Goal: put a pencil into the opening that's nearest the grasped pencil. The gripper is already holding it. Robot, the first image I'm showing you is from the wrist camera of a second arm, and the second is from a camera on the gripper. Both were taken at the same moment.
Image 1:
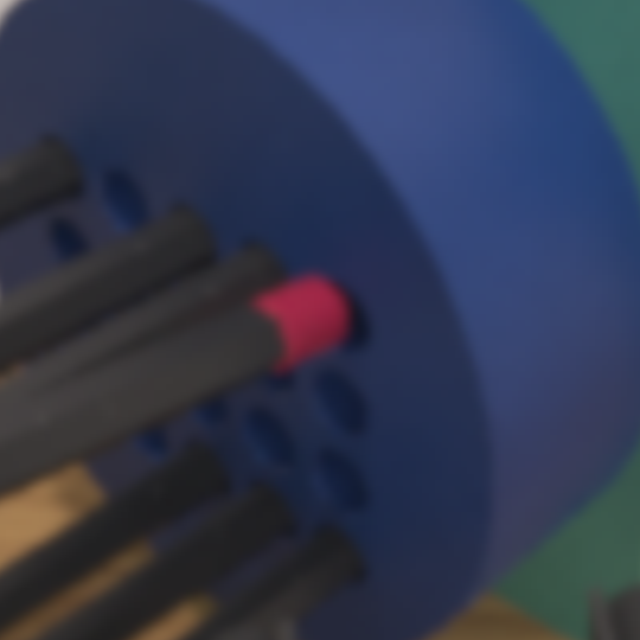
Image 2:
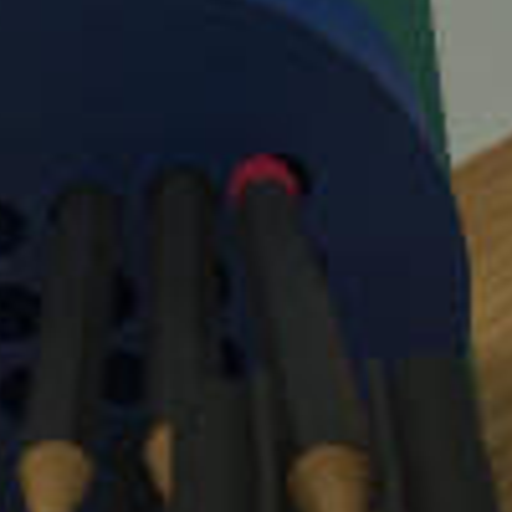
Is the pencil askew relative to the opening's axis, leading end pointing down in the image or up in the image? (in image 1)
Down

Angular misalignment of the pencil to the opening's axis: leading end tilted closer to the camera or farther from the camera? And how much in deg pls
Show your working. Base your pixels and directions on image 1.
If it were straight, the pencil would be seen about 53° from end-on
It's seen about 46° from end-on
Its back end leans 53 - 46 = 7° closer to the camera, so its leading end points farther from the camera
=> 7° farther
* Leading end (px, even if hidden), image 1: [324, 310]
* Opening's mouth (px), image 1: [340, 318]
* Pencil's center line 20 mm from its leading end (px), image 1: [212, 360]
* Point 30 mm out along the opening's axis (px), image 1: [160, 428]
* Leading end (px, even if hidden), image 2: [262, 185]
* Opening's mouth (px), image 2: [276, 185]
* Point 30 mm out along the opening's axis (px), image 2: [289, 282]
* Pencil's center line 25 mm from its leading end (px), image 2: [273, 234]
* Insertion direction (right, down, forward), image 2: [-0.08, -0.37, 0.93]
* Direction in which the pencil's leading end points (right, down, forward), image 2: [-0.09, -0.21, 0.97]
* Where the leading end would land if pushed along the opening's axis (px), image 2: [261, 183]
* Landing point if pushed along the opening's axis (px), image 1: [328, 307]

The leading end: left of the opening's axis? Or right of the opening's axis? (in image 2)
Left

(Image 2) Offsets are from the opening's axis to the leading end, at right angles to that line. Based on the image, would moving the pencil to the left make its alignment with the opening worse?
Yes
